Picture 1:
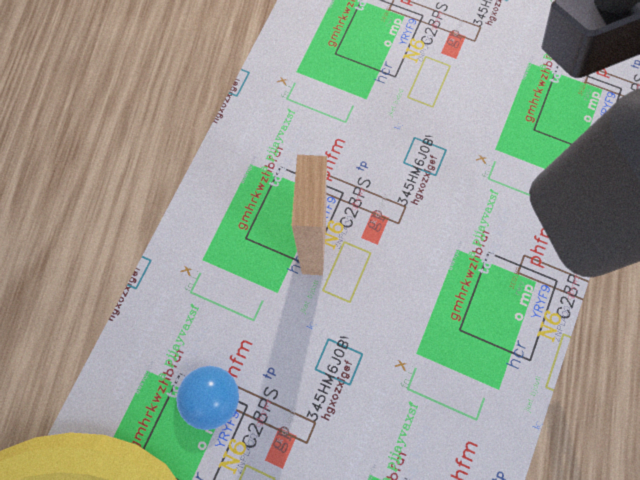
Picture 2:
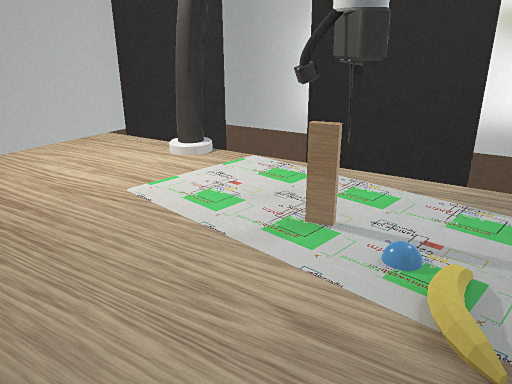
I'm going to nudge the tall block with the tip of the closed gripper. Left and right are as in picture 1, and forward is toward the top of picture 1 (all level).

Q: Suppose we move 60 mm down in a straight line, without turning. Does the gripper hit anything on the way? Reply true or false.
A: false
